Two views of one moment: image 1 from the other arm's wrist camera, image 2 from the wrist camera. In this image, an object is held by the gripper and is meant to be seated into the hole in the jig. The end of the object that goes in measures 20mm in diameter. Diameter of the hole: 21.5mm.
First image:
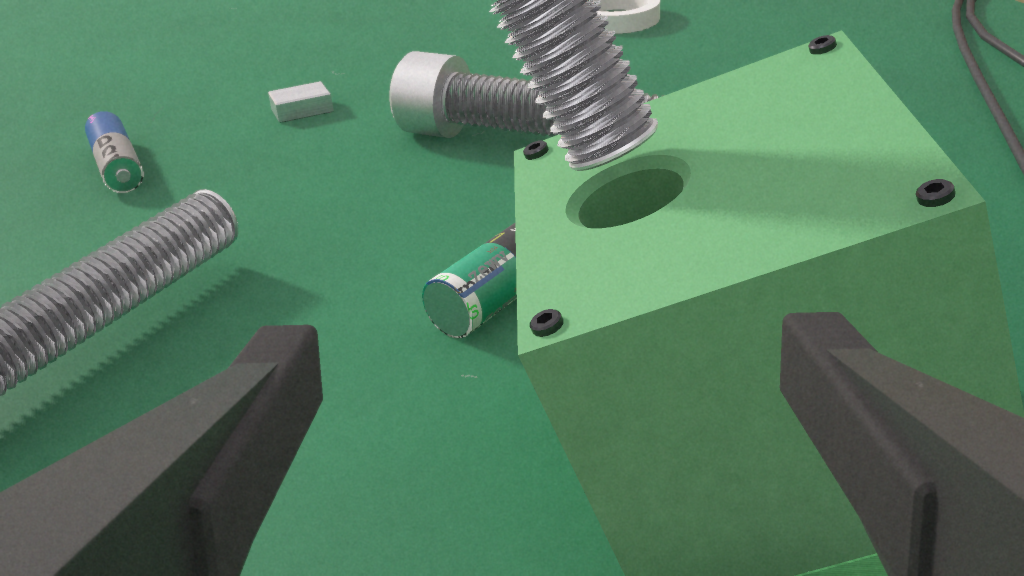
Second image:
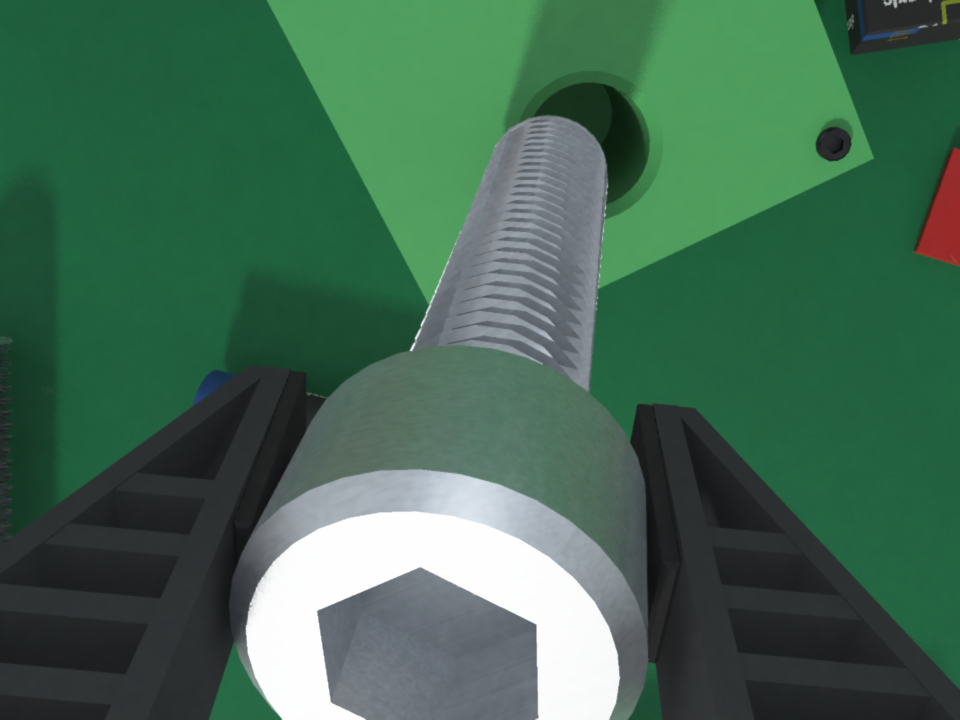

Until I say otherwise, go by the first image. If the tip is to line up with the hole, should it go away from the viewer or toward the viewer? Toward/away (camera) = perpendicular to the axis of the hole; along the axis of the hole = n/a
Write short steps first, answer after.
Tip at (614, 147), hole at (627, 190)
Gap along the axis ≈ 5.9 mm
Pushed straight in, it lands at (624, 172)
Its miss has a component of 17.2 px away from the viewer
Scale that way ≈ 2.27 px/mm
Offset = 17.2 / 2.27 = 7.6 mm
Final answer: toward
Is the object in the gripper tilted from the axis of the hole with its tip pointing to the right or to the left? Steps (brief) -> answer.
Tip at (614, 147)
20 mm back along its center line: (569, 56)
If it were straight, that would be at (580, 57)
The difference has a component of 9.9 px to the left
At about 5.3 px/mm, that's 9.9 / 5.3 = 1.9 mm
Its rear end leans asin(1.9 / 20) = 5° that way, so its tip points to the right
Final answer: right
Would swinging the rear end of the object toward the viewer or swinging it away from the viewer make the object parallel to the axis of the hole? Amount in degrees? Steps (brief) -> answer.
If it were straight, the object would be seen about 65° from end-on
It's seen about 76° from end-on
Its rear end leans 76 - 65 = 11° away from the viewer, so its tip points toward the viewer
Final answer: toward, 11°
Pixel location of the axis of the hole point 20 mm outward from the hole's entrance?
(592, 100)
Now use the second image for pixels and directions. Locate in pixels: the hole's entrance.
(588, 147)
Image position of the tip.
(549, 171)
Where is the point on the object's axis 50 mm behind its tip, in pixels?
(518, 296)
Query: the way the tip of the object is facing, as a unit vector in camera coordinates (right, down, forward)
[0.13, -0.47, 0.87]
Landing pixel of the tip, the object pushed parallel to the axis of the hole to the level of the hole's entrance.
(547, 166)
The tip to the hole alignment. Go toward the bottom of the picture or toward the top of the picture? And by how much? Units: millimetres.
up, 3.2 mm
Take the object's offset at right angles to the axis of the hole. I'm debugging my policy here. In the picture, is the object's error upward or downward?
Downward
